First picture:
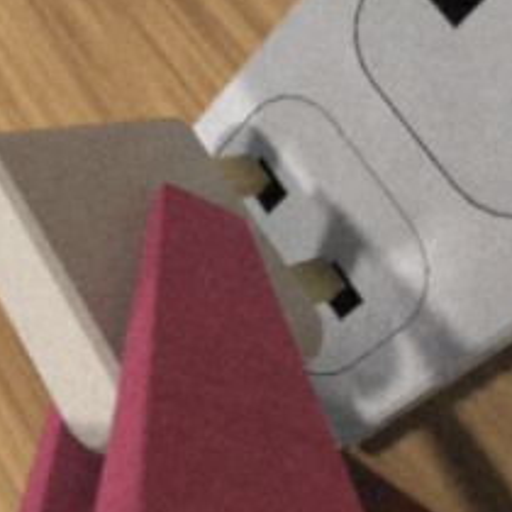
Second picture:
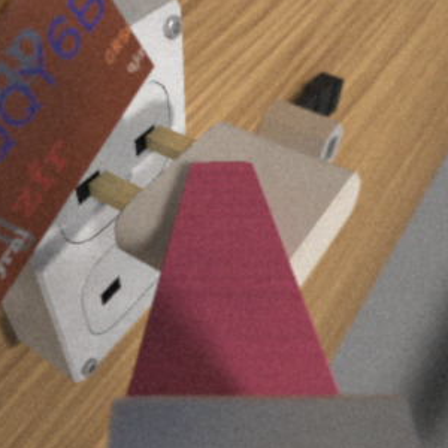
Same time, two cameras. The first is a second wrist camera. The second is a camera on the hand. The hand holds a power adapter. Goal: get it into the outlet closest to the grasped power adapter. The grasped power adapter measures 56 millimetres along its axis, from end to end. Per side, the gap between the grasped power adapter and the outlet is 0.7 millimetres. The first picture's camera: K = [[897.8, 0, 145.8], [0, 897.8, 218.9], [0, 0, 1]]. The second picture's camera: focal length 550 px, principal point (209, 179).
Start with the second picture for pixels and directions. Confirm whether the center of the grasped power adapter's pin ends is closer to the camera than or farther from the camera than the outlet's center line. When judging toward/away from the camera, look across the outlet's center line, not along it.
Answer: Farther

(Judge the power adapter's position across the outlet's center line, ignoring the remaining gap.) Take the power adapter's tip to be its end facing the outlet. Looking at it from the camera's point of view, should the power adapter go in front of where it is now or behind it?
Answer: front

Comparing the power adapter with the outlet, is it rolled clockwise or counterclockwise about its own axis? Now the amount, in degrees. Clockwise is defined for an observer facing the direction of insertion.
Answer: 1° counterclockwise

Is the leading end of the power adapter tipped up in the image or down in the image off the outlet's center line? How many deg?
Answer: 1° down

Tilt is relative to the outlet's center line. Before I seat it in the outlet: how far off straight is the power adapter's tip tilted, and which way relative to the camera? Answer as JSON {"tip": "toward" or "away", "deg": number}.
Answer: {"tip": "away", "deg": 2}

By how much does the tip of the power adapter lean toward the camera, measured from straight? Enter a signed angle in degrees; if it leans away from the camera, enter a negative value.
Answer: -2°
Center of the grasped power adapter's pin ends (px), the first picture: (291, 224)
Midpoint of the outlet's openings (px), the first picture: (300, 236)
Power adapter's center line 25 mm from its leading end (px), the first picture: (190, 248)
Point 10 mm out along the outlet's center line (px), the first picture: (264, 244)
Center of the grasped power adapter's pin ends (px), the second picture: (125, 158)
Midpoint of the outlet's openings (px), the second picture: (118, 162)
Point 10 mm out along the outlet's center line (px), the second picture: (148, 178)
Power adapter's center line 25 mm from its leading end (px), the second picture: (203, 194)
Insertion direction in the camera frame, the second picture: [-0.82, -0.39, 0.41]
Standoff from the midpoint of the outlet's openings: 0.2 mm
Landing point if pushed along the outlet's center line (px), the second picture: (125, 157)
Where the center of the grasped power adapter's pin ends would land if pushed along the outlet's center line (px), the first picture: (292, 223)
